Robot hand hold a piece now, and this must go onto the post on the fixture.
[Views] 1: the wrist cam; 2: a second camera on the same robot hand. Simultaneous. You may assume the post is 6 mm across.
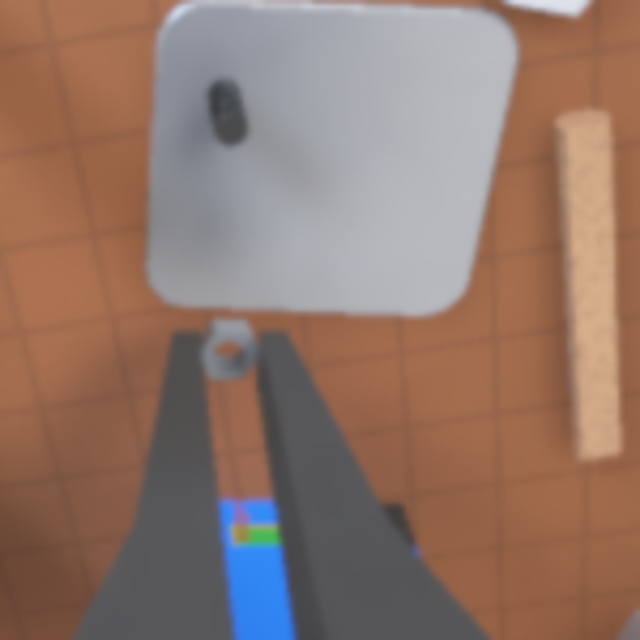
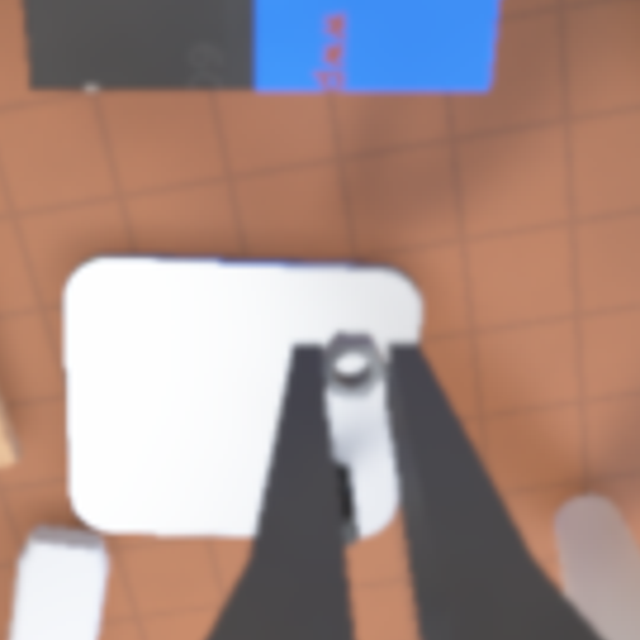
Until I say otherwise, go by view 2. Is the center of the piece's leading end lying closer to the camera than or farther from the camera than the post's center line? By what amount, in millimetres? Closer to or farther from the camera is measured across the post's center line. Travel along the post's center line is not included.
39 mm closer
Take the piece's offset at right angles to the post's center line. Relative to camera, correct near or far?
Far
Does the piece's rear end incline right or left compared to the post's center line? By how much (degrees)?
Unclear from this view: somewhere between 17° left and 13° right. I'd look again from closer, or from another side.
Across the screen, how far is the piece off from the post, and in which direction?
5 mm to the right
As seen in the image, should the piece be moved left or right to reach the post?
Left
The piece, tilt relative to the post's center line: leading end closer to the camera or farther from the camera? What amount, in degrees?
Unclear from this view: probably between 17° closer and 13° farther. A closer look or another angle would help.
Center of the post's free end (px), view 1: (231, 130)
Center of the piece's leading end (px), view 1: (226, 341)
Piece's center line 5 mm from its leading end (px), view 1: (228, 356)
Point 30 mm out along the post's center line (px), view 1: (247, 206)
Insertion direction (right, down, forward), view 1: [0.00, -0.52, 0.86]
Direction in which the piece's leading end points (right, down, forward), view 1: [0.00, -0.52, 0.85]
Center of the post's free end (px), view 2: (344, 536)
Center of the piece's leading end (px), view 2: (350, 355)
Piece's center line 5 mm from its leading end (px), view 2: (352, 372)
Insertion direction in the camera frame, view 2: [0.00, -0.53, 0.85]
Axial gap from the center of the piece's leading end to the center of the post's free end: 2 mm
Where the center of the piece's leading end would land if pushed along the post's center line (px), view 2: (349, 349)
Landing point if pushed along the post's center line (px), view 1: (225, 335)
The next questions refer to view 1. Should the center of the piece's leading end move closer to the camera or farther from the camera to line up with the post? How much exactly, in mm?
39 mm closer
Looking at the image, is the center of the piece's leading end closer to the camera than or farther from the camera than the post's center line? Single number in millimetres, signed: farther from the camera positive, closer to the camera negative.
39
